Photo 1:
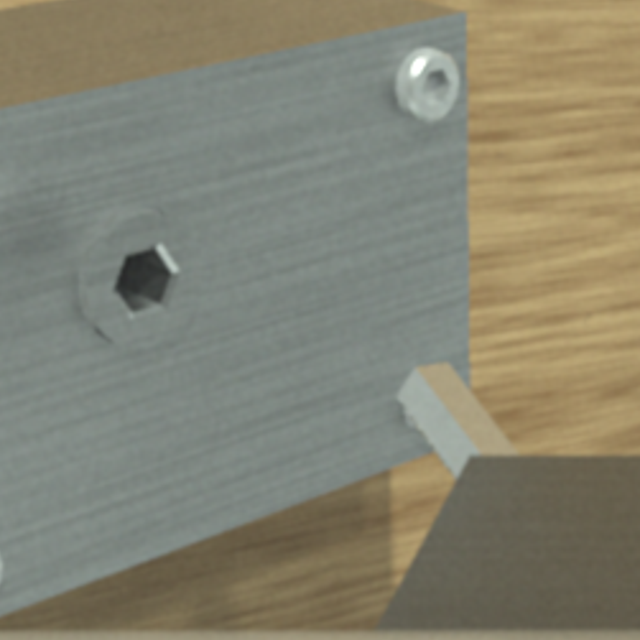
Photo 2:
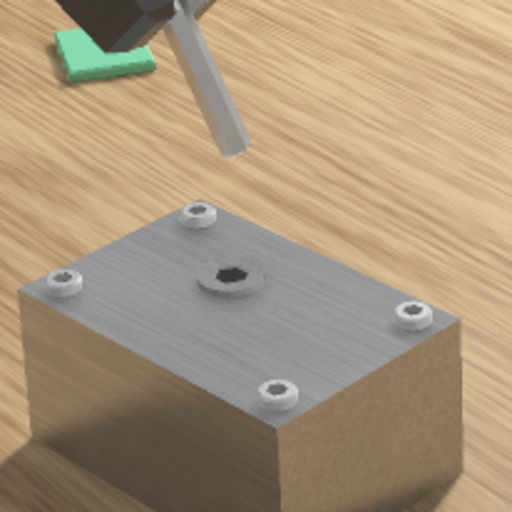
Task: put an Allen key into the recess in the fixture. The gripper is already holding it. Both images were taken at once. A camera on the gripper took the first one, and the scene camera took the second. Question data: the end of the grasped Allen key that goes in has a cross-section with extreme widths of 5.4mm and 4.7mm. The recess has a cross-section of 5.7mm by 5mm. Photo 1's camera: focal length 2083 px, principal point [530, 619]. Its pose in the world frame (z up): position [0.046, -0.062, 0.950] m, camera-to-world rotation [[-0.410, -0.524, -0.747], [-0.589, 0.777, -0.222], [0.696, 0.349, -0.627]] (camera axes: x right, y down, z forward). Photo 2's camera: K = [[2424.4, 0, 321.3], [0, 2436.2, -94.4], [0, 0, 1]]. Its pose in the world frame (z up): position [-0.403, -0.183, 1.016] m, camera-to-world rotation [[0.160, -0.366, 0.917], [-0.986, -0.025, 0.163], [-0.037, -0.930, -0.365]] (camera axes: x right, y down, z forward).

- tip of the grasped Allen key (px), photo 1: [427, 388]
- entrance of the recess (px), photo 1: [146, 281]
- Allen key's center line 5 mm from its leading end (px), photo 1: [453, 422]
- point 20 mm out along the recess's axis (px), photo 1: [298, 346]
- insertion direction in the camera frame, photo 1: [-0.70, -0.35, 0.63]
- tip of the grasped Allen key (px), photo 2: [237, 150]
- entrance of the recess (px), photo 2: [231, 273]
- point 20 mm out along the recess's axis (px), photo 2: [224, 166]
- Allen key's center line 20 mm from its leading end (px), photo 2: [187, 41]
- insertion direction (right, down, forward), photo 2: [0.04, 0.93, 0.37]
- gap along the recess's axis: 26.7 mm
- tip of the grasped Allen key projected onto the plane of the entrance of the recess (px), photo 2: [245, 295]
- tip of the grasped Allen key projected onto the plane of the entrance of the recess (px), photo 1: [219, 301]
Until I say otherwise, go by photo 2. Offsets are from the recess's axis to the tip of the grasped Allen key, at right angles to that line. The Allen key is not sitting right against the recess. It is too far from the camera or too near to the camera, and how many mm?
Too near to the camera, by 7.6 mm.
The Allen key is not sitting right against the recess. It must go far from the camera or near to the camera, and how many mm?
Far from the camera, by 7.6 mm.
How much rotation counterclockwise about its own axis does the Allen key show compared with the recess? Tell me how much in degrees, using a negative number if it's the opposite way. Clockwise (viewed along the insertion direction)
0
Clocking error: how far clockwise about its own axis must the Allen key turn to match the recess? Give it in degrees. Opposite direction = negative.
0
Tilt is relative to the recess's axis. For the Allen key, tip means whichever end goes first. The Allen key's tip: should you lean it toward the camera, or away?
away
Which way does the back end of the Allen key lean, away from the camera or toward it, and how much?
Away from the camera, 7 degrees.
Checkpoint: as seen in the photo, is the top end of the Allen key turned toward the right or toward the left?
left
